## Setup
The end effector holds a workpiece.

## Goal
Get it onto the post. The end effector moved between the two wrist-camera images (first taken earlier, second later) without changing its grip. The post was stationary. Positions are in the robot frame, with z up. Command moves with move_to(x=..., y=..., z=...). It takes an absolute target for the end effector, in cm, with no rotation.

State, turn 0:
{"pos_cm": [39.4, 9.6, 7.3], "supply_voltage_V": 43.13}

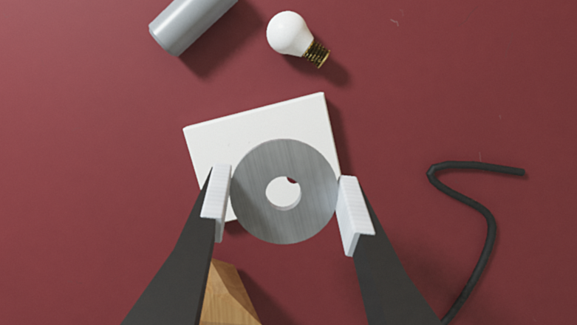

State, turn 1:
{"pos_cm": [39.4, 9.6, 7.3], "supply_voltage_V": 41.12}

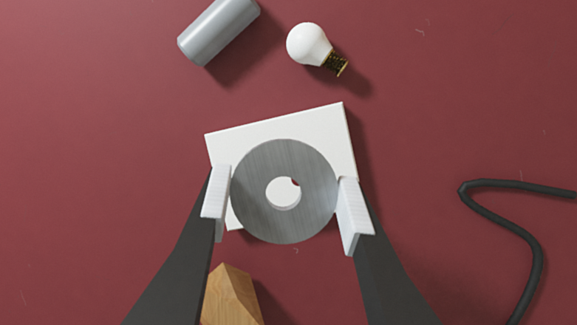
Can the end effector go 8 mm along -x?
move_to(x=38.6, y=9.6, z=7.3)
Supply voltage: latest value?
41.12 V
